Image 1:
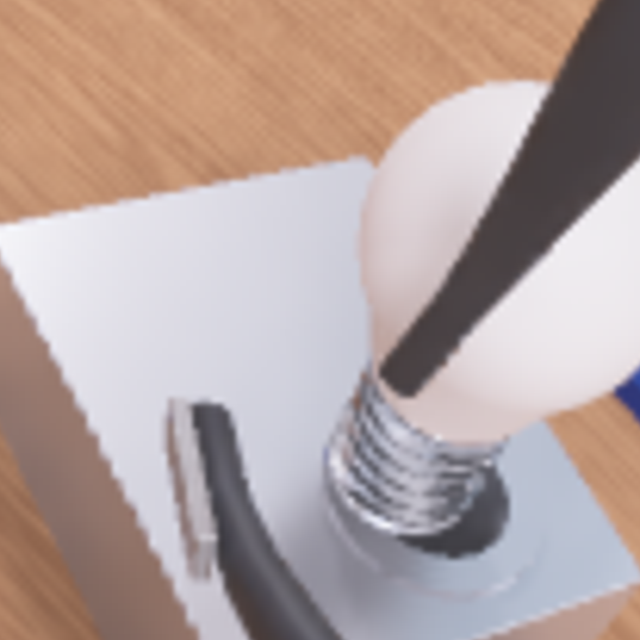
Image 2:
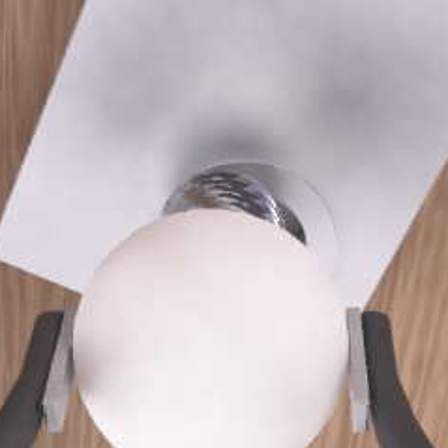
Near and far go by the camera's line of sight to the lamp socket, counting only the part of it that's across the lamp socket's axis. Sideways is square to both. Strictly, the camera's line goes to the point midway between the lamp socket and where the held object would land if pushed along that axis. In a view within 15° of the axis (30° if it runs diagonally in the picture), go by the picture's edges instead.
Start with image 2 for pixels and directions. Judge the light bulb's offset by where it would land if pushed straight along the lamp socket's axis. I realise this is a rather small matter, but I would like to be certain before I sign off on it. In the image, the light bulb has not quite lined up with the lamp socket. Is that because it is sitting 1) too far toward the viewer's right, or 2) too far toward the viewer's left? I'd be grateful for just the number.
2
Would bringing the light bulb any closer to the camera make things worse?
Yes
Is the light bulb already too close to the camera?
Yes
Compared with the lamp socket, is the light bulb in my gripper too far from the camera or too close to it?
It's too close to the camera.
